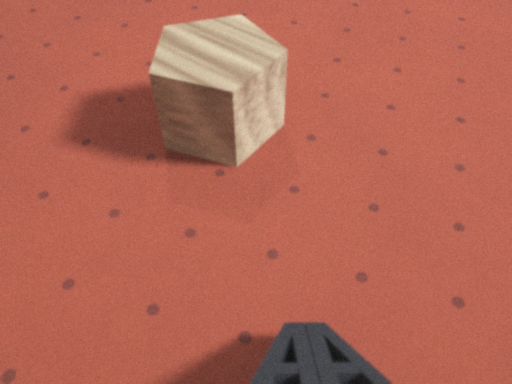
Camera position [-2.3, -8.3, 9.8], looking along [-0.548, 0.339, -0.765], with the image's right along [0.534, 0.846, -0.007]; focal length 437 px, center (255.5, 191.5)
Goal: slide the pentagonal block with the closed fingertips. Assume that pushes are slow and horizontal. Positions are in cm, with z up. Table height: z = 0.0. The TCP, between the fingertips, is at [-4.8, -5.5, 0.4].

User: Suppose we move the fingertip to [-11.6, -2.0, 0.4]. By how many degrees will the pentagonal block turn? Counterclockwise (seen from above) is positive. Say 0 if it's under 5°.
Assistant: 16
